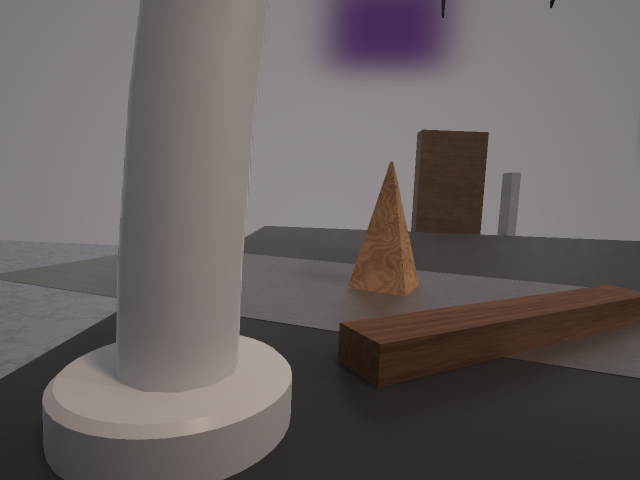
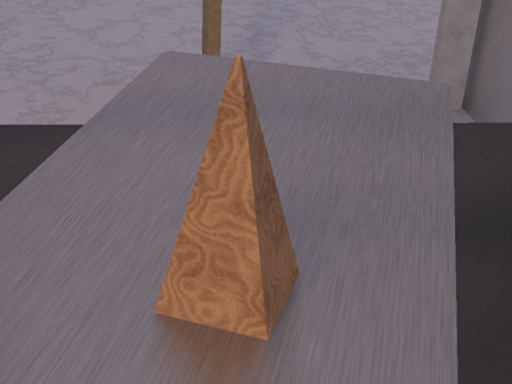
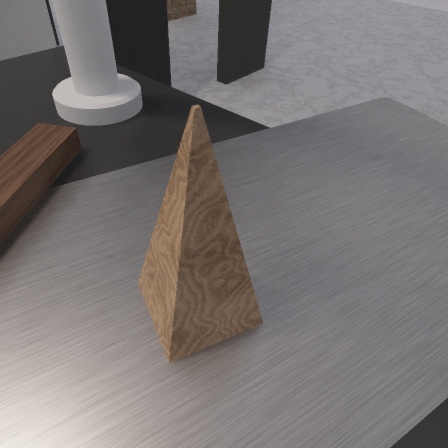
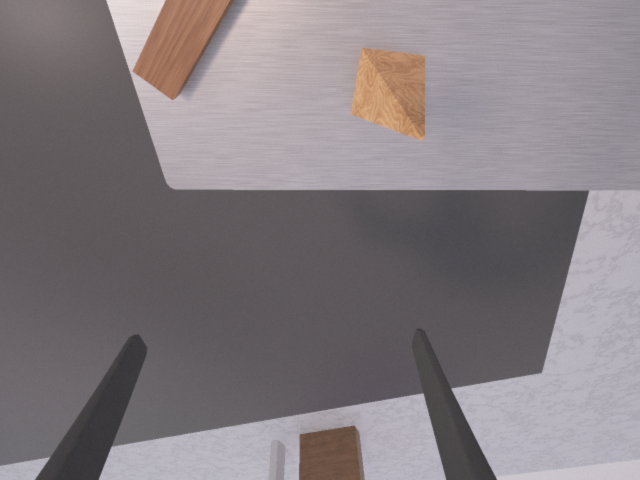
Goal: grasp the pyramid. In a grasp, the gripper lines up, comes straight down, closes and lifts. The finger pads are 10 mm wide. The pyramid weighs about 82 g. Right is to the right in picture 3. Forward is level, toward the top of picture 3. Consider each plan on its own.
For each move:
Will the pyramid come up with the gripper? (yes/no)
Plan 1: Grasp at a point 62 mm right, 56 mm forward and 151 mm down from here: yes
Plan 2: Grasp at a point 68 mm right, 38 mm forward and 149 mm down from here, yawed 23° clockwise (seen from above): no
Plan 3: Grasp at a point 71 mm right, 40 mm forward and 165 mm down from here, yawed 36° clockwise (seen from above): no
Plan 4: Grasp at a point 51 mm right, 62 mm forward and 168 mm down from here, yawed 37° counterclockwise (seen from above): no
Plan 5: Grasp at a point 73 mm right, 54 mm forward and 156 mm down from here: yes
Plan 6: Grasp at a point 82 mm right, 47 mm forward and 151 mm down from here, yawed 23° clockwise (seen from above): no
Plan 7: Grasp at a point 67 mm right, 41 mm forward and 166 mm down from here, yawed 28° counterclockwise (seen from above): no
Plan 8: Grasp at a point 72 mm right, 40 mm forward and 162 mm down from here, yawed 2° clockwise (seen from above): no
